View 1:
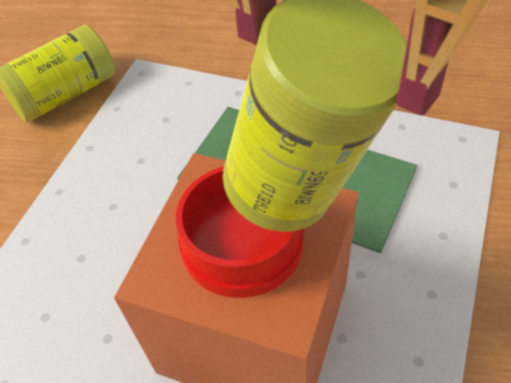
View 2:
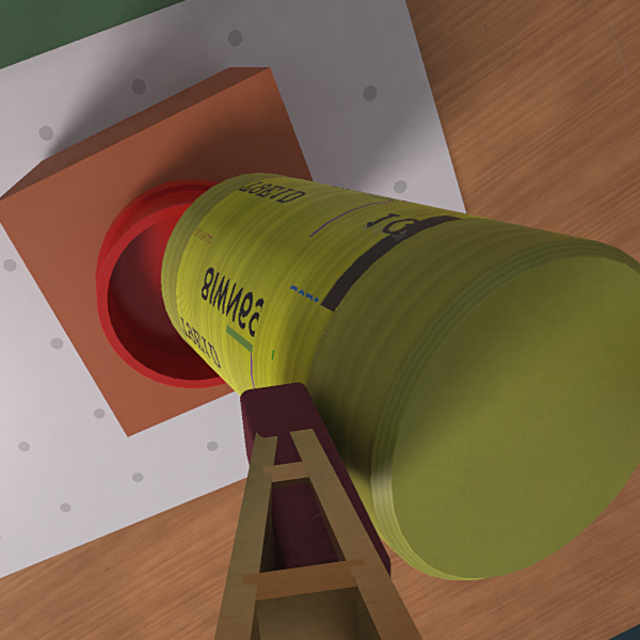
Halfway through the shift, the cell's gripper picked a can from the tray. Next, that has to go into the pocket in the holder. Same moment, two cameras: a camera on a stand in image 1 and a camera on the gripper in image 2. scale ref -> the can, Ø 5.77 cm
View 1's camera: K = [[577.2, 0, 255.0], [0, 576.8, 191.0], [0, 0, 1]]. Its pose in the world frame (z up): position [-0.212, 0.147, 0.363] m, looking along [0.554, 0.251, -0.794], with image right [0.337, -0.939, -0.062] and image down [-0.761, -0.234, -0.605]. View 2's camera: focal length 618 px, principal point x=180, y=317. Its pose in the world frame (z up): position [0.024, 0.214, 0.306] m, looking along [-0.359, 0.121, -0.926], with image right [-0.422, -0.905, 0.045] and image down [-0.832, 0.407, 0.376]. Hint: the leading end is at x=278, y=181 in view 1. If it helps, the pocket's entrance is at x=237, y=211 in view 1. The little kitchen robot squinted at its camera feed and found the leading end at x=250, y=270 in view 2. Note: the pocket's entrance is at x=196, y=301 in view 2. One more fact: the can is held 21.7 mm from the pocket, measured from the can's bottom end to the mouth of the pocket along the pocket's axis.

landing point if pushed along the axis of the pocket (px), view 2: x=240, y=250
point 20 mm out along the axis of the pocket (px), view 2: x=201, y=323
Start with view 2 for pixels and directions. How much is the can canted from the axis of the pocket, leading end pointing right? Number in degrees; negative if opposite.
-17
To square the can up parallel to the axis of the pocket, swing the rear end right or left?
left
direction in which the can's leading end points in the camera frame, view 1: [-0.18, 0.46, 0.87]
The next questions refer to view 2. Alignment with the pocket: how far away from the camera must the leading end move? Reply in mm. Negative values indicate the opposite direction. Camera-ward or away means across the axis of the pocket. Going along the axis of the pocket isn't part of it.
+12
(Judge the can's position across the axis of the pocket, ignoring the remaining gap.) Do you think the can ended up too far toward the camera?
Yes
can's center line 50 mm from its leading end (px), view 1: x=302, y=127
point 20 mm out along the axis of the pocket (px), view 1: x=234, y=189
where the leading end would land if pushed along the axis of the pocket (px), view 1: x=279, y=206
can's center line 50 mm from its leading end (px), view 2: x=344, y=321
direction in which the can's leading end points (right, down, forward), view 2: [-0.33, -0.30, 0.89]
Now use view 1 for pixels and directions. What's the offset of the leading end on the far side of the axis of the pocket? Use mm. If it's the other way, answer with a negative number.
+1
